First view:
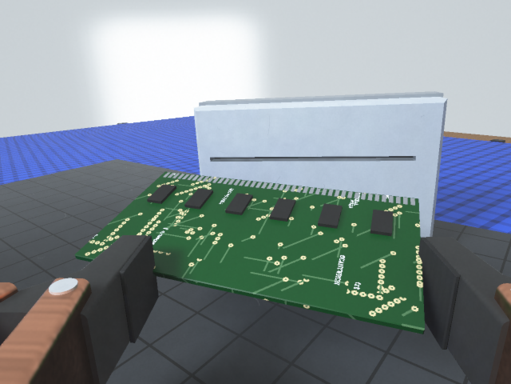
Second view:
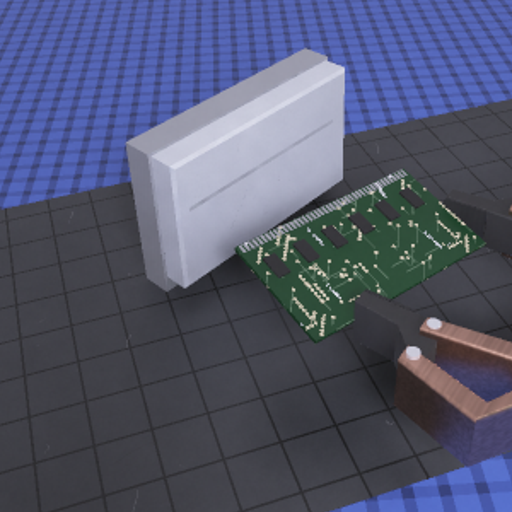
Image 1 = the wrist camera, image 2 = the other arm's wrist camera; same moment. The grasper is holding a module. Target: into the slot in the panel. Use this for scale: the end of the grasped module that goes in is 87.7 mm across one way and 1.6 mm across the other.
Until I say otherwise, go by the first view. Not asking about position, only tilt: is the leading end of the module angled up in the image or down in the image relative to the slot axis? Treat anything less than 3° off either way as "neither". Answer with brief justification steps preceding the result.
Leading end at [277, 185]
30 mm back along its center line: [246, 241]
If it were straight, that would be at [260, 219]
The difference has a component of 25.8 px down in the image
At about 3.44 px/mm, that's 25.8 / 3.44 = 7.5 mm
Its tail end leans asin(7.5 / 30) = 14° that way, so its leading end points up in the image
So: Up

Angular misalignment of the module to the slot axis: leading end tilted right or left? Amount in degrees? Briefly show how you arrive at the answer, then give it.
Leading end at [277, 185]
30 mm back along its center line: [246, 241]
If it were straight, that would be at [260, 219]
The difference has a component of 15.6 px left
At about 3.69 px/mm, that's 15.6 / 3.69 = 4.2 mm
Its tail end leans asin(4.2 / 30) = 8° that way, so its leading end points right
So: Right, 8°

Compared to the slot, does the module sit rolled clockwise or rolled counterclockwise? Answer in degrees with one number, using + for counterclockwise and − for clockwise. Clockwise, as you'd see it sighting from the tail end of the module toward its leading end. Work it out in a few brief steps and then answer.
Across its leading end, its midline runs from [170, 173] to [410, 199]
Matched to the slot, that would run from [171, 177] to [411, 195]
So it's rolled about 2° clockwise
So: -2

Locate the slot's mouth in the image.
[307, 158]

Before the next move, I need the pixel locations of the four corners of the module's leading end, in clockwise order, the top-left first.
[170, 171], [411, 197], [410, 201], [171, 175]

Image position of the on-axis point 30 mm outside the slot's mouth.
[301, 178]

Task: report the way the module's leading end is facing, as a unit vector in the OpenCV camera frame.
[0.33, -0.53, 0.78]

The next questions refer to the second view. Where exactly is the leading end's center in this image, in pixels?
[324, 206]

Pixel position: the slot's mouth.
[266, 162]

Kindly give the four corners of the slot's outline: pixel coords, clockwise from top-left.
[192, 205], [329, 120], [329, 124], [192, 209]

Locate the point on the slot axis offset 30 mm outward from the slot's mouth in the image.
[319, 189]

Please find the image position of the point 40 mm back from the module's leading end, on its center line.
[393, 276]

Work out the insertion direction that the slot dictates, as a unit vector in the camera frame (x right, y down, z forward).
[-0.72, -0.36, 0.60]

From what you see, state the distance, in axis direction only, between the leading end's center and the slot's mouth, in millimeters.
38.5 mm

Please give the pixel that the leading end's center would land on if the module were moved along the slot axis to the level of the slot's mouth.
[254, 170]

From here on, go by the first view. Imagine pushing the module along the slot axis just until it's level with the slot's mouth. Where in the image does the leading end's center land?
[290, 159]
